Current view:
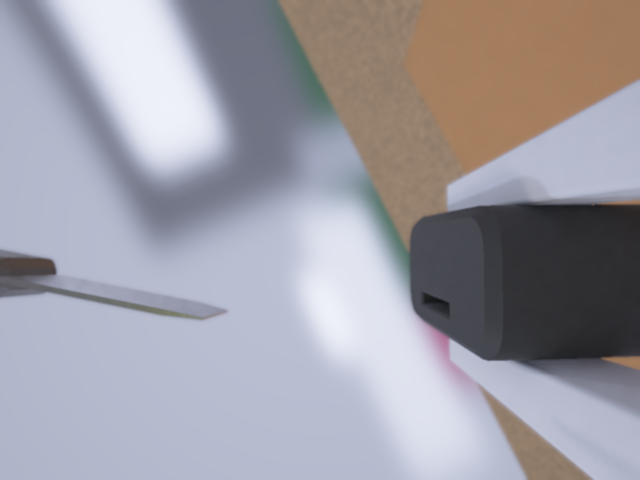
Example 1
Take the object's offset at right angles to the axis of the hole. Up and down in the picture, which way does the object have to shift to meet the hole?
Up
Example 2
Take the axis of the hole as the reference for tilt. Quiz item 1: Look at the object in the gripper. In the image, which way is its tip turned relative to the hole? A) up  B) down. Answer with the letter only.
B
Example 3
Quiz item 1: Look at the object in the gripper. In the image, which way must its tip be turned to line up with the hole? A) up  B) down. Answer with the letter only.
A
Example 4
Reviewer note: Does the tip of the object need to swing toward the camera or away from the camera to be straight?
The tip needs to swing 9° away from the camera.
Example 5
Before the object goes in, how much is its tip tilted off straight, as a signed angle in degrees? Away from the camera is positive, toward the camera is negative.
-9°
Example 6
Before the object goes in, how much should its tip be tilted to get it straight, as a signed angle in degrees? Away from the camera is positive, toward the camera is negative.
+9°
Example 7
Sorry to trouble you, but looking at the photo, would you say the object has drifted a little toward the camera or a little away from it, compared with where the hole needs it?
toward
